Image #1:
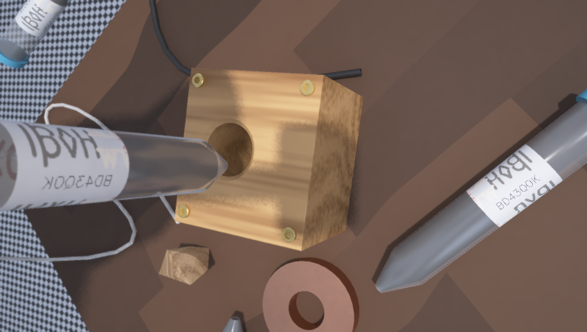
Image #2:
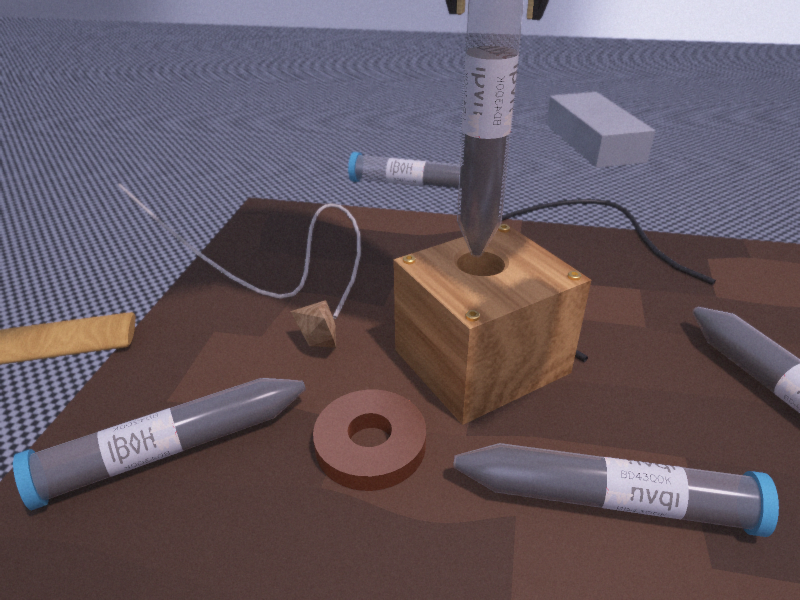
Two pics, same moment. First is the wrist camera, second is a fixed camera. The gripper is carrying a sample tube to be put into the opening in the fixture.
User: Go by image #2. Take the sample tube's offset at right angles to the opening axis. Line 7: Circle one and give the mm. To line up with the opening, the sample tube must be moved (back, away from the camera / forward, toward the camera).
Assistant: Back, away from the camera, 7.1 mm
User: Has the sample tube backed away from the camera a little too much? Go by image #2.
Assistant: No
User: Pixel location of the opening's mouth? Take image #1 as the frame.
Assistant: (226, 149)
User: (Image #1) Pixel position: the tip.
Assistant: (222, 165)
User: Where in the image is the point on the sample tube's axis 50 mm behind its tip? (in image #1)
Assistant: (127, 165)
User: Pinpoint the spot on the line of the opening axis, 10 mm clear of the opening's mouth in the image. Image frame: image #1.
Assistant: (212, 148)
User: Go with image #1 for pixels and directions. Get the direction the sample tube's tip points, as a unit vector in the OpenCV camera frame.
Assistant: [0.41, 0.00, 0.91]
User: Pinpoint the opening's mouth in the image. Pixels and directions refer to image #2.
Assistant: (481, 260)
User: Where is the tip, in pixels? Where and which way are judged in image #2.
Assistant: (476, 254)
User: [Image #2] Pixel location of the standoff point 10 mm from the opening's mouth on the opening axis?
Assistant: (482, 242)
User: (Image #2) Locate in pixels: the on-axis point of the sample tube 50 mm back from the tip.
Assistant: (484, 151)
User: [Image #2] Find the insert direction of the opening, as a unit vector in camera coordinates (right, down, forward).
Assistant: [0.01, 0.80, 0.59]
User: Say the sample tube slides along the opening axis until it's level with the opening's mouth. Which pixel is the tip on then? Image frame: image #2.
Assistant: (475, 268)
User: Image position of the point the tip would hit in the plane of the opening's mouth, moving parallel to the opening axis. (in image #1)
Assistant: (232, 165)
